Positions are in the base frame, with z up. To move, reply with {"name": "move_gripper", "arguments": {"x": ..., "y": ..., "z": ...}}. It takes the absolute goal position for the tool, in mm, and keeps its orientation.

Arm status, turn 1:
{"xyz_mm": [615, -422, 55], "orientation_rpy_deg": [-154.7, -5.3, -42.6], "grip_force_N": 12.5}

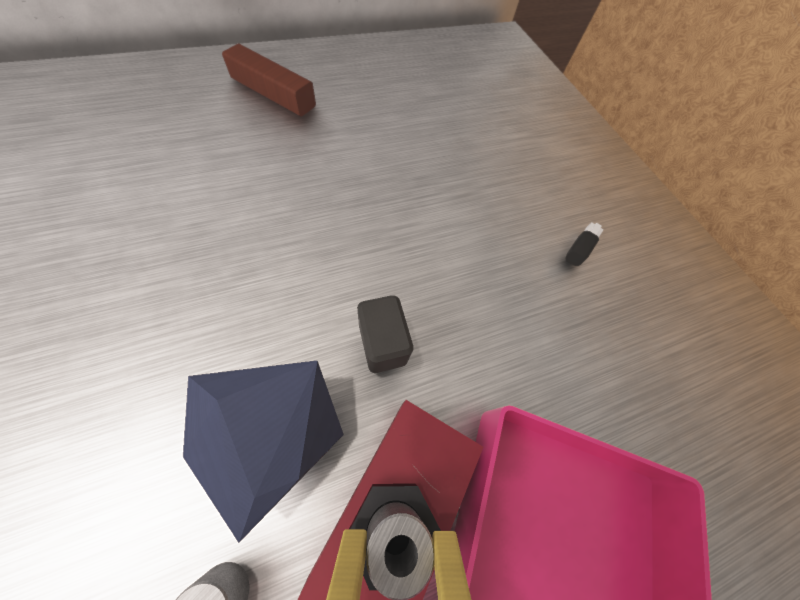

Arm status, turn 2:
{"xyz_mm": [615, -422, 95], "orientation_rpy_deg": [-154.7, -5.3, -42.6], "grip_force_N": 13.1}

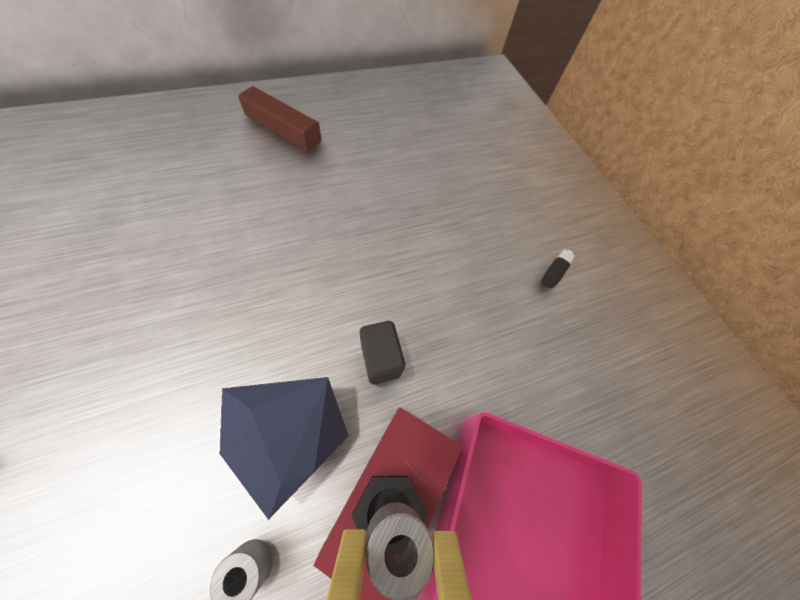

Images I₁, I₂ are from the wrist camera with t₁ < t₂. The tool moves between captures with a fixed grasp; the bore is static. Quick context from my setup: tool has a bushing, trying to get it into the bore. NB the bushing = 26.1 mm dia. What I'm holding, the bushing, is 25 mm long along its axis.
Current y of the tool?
-422 mm
